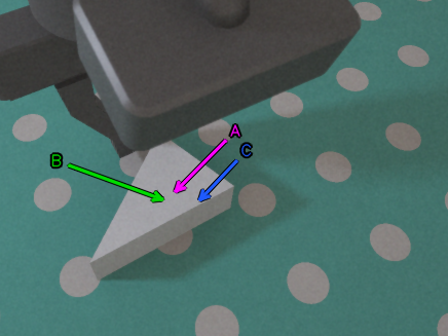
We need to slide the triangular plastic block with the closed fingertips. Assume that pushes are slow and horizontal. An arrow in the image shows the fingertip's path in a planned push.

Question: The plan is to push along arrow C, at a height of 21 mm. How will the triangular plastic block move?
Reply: It slides, and turns clockwise by about 30° (seen from above).
